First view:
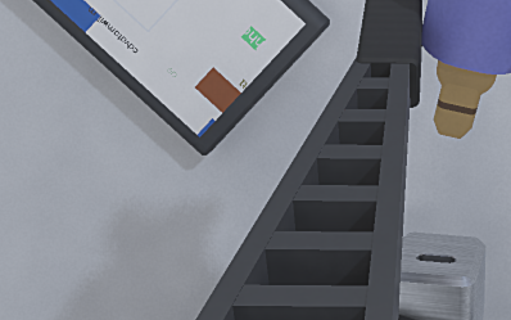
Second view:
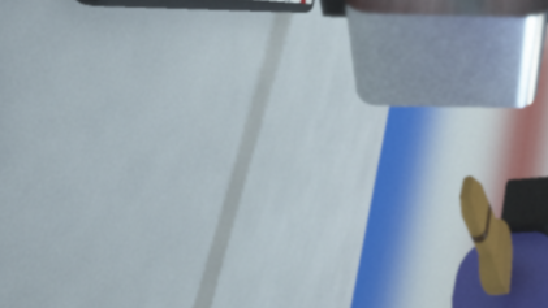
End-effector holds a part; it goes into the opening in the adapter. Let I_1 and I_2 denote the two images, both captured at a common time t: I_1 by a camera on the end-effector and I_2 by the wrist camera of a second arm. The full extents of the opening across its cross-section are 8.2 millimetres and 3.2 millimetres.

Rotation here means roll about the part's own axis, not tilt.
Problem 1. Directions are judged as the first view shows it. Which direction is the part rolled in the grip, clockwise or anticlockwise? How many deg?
5.8° clockwise

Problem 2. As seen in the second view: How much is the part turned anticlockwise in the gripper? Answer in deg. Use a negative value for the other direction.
+5.8

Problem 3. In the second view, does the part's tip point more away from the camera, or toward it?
toward
